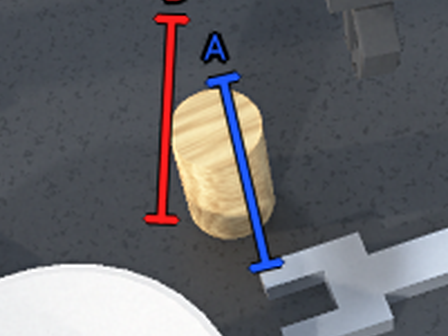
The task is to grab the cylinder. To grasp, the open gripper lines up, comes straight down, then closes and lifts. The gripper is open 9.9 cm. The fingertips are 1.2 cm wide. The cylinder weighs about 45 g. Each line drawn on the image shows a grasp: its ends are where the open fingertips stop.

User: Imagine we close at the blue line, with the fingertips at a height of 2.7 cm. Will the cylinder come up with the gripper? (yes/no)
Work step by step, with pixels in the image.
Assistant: Open fingertips: (223, 79) and (266, 265)
Way in: clear.
The fingers overlap it by 3.6 cm from their tips.
Width at the pads: 3.8 cm
Once gripped, the pads press on it about 10° from head-on.
Weight: about 45 g
Center of mass: (224, 166), 0.8 cm horizontally from the middle of where it's gripped
The pads can hold that.
Answer: yes
